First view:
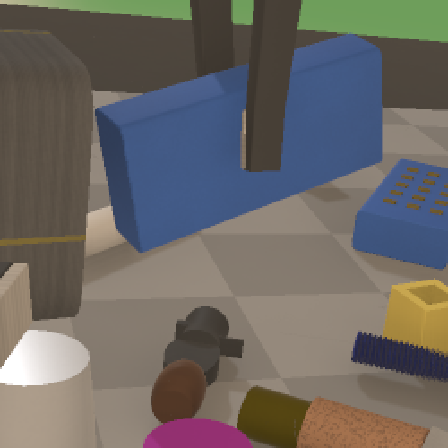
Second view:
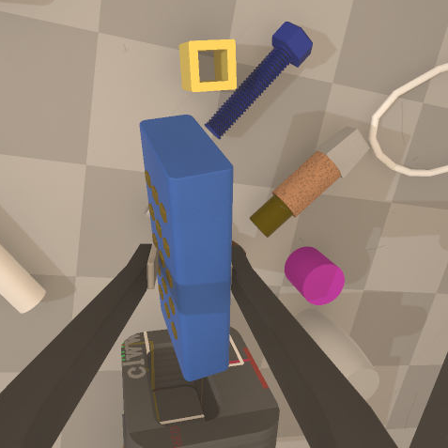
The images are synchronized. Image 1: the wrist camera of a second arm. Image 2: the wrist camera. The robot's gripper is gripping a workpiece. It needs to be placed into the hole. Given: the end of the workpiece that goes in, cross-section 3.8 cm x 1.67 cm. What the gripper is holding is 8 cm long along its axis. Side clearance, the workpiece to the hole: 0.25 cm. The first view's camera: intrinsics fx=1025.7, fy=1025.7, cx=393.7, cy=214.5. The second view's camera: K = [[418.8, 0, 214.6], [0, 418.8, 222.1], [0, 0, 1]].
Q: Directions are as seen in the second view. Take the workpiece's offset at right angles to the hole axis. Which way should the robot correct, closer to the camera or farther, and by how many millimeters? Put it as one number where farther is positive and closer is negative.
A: -5.3 mm
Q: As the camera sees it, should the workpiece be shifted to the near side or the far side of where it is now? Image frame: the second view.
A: the near side
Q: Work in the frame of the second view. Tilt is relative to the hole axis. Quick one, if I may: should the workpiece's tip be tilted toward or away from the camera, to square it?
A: Toward
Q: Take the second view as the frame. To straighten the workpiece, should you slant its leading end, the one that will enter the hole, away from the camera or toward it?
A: toward
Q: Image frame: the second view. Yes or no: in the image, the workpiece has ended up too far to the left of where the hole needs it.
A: No
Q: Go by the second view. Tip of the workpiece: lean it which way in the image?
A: Left
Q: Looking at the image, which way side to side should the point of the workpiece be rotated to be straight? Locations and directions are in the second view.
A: Left
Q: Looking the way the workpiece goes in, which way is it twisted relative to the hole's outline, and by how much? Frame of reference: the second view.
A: Counterclockwise, 5°
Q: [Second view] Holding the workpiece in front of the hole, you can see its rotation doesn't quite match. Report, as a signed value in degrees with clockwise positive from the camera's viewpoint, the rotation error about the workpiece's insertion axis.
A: -5 degrees
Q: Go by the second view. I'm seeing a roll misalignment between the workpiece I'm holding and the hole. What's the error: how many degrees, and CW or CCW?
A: 5° CCW
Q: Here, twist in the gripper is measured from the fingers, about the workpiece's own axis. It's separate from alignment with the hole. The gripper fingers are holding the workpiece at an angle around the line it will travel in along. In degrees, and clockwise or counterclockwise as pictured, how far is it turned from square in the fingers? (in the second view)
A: 18 degrees, counterclockwise
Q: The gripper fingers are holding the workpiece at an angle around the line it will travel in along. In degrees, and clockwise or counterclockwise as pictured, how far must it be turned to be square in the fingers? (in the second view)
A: 18 degrees, clockwise
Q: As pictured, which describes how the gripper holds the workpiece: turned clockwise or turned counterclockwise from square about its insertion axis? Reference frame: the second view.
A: It's held turned counterclockwise from square.
